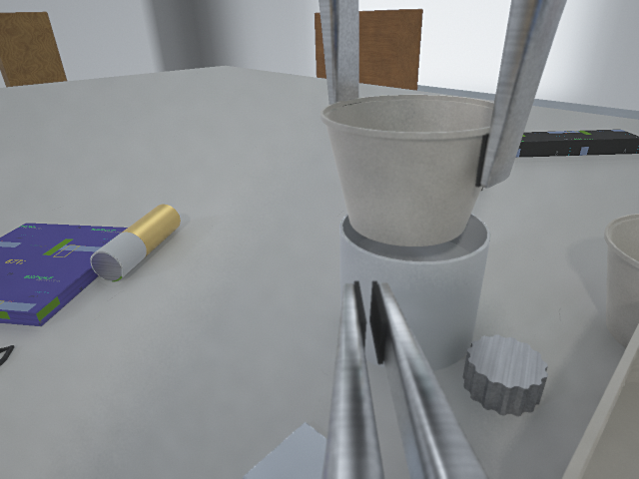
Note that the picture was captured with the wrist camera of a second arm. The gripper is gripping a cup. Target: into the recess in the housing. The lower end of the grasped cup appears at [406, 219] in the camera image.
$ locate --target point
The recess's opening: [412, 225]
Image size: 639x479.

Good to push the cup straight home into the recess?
Yes. It's lined up and straight, so push it straight in.
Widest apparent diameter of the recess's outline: 145 px
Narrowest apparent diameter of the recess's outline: 62 px
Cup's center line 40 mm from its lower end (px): [412, 127]
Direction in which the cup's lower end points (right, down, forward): [0.03, 0.88, 0.47]
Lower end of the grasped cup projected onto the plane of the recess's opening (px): [406, 223]
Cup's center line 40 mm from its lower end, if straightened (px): [412, 127]
